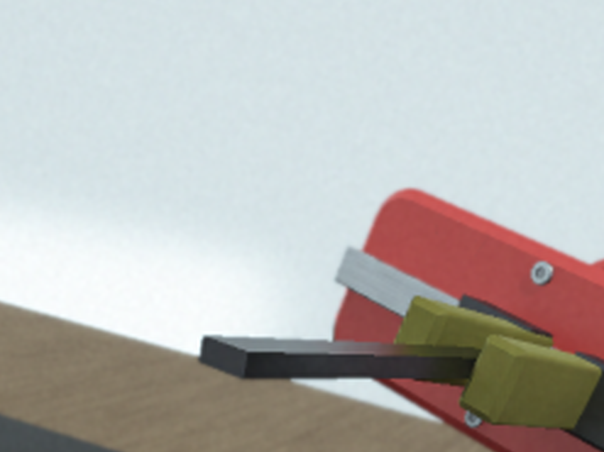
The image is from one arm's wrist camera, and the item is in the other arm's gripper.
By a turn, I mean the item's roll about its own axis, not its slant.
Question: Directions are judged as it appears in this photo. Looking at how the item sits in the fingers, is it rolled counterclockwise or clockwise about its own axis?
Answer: Counterclockwise
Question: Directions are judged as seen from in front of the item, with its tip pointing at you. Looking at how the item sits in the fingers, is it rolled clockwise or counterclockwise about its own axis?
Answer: Counterclockwise
